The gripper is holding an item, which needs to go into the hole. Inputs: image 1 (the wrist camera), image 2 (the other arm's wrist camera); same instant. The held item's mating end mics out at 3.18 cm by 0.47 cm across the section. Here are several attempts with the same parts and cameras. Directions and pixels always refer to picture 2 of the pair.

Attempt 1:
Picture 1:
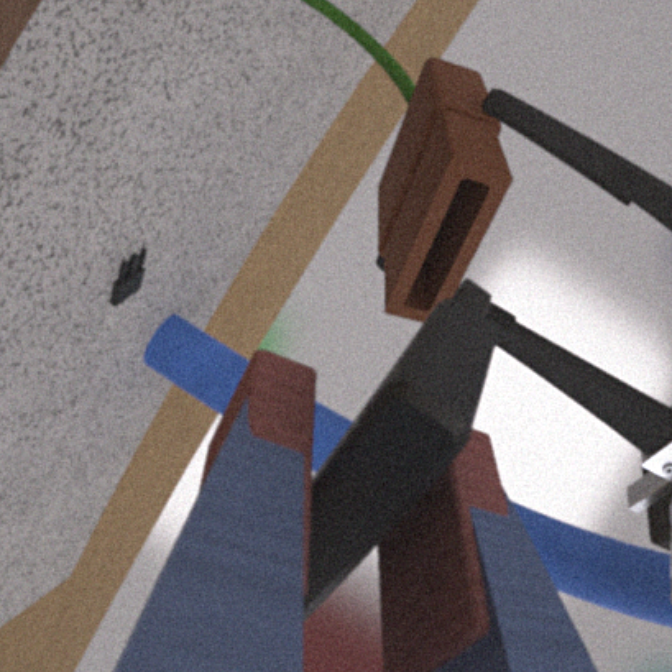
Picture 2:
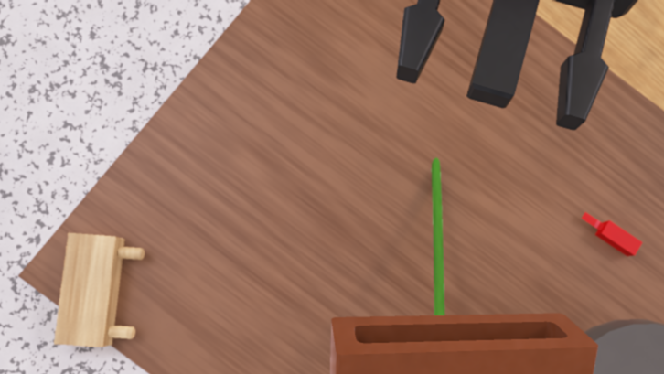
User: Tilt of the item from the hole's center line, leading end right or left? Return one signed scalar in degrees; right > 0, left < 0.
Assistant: -9
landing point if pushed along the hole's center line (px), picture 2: (467, 312)

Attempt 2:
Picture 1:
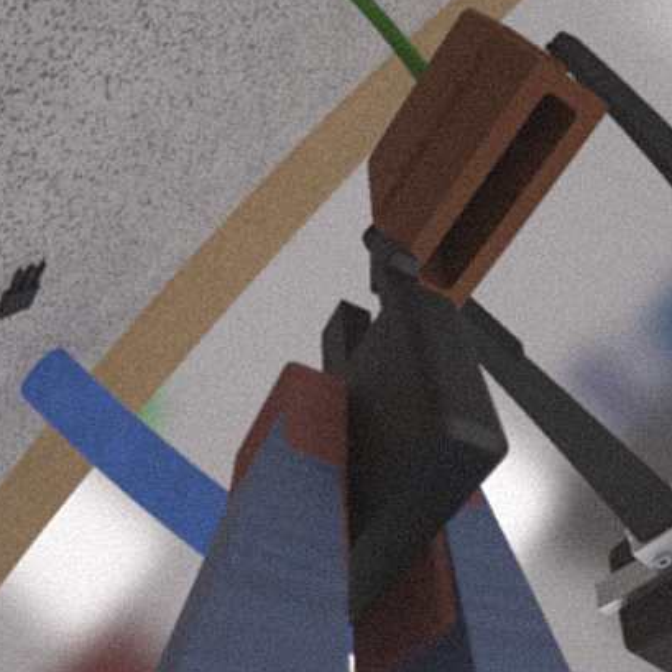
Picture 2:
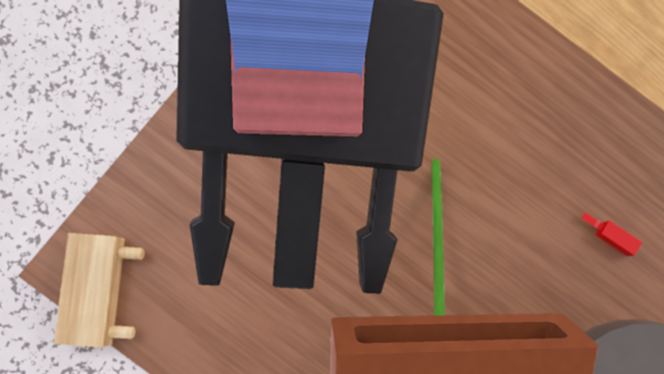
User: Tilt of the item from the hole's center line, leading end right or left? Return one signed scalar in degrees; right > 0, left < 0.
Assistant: -4
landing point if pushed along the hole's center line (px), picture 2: (292, 309)

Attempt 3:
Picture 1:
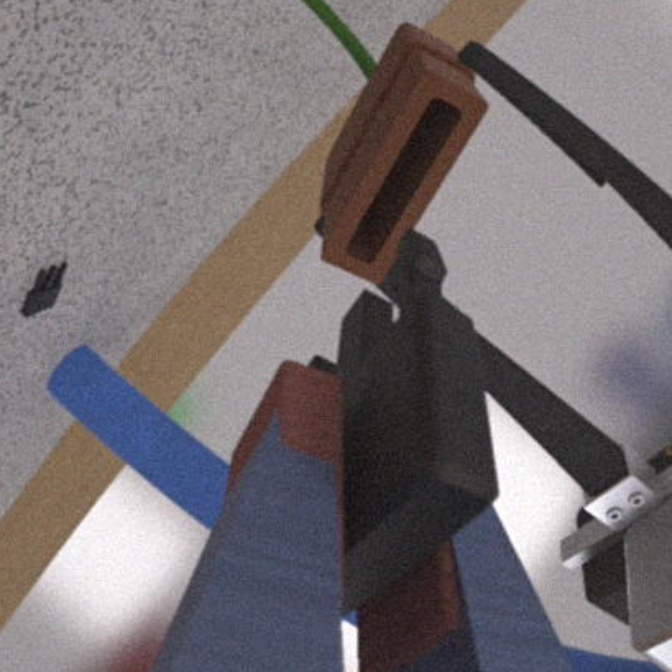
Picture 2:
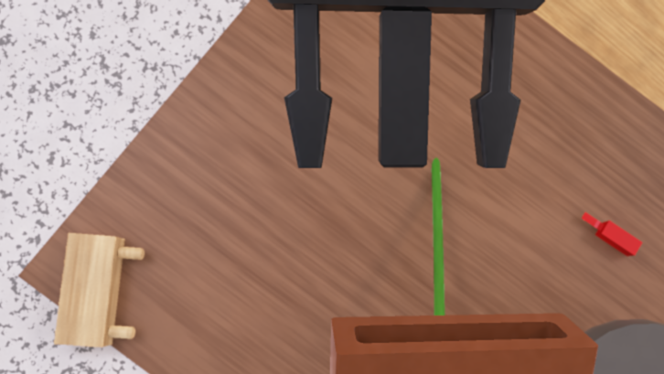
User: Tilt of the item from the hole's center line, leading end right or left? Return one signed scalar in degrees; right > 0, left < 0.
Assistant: 2
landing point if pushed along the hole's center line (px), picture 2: (392, 329)

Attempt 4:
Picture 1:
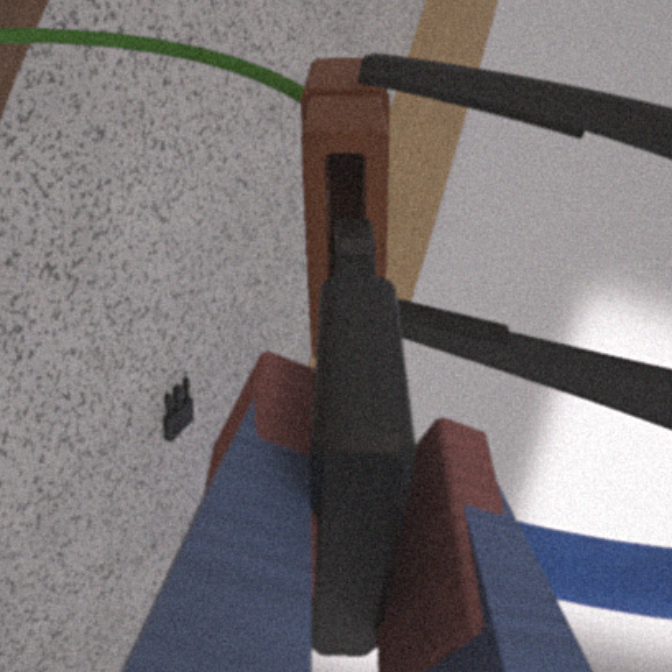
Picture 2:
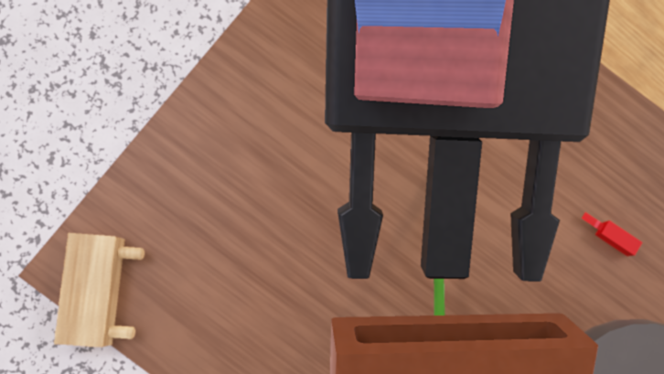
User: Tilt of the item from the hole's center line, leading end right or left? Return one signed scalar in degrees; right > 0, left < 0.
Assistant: 0
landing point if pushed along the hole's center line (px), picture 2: (438, 332)

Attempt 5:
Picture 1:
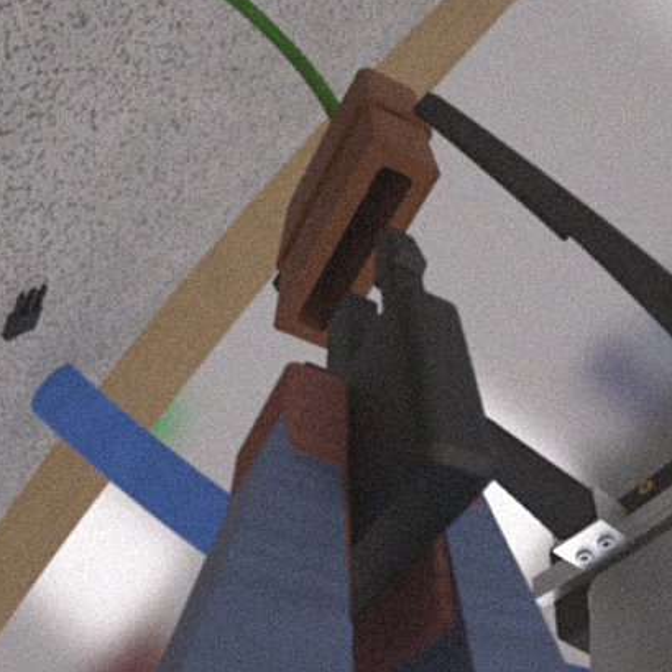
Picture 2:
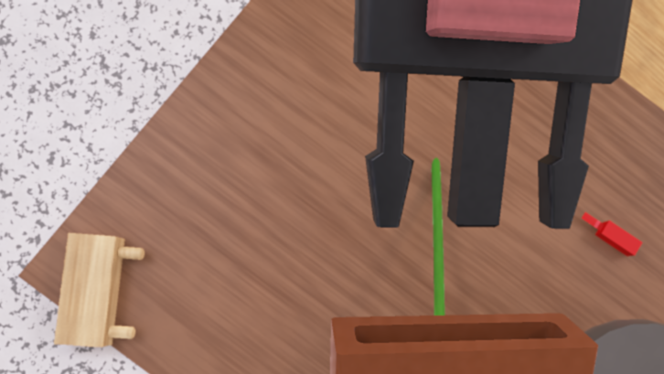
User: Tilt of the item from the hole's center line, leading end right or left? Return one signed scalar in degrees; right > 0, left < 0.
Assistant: 0
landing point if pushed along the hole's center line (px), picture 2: (461, 331)

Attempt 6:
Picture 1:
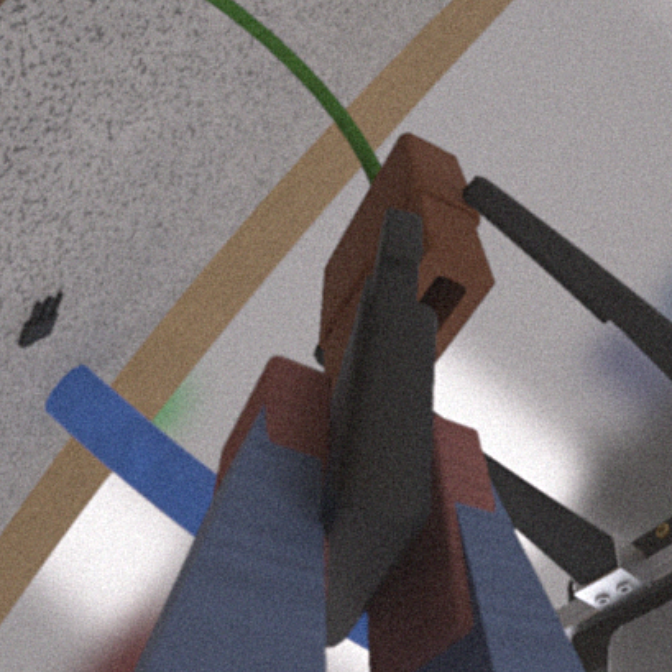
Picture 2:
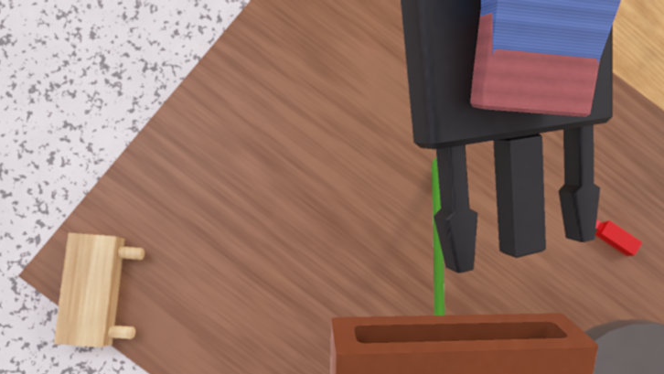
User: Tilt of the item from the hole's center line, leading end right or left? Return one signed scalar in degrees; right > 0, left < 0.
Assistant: 9
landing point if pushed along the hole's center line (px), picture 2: (516, 299)
